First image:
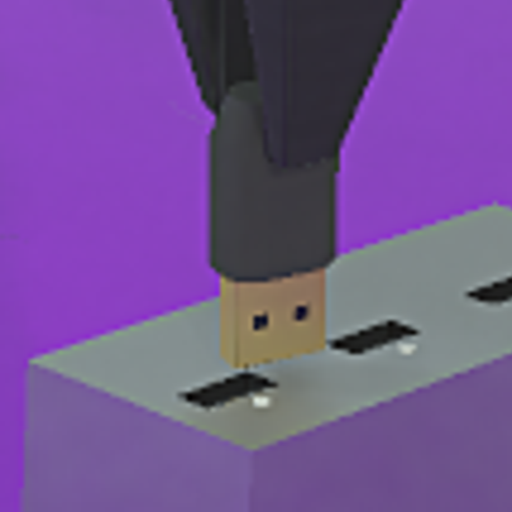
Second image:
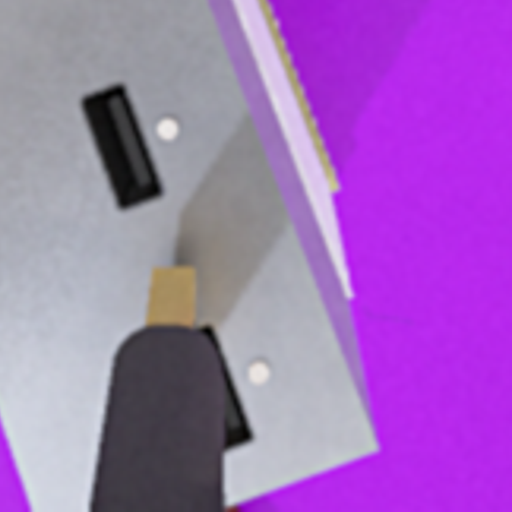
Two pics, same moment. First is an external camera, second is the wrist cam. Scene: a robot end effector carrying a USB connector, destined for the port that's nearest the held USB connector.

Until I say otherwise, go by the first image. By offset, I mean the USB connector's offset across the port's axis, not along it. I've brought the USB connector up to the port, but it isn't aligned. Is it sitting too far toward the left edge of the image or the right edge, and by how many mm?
The right edge, 5.0 mm
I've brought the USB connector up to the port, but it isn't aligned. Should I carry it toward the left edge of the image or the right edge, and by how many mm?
The left edge, 5.0 mm
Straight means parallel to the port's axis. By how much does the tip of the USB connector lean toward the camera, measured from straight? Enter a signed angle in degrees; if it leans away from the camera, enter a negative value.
-4°
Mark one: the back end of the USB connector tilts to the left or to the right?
left
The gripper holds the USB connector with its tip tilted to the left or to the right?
The tip is tilted to the right.
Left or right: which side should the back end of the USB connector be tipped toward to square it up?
Right
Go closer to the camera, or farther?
Closer.
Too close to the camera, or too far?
Too far.
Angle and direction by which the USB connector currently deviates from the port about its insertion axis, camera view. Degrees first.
22° clockwise
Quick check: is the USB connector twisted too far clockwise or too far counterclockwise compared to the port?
clockwise
